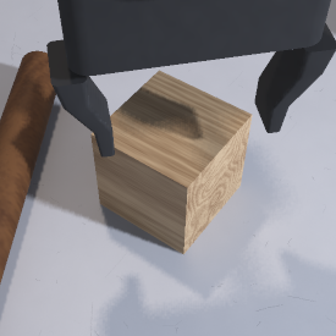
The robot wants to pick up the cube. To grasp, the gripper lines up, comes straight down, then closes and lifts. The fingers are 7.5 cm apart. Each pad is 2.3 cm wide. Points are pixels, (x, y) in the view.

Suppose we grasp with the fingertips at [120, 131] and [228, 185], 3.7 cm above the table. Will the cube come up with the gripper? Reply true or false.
true
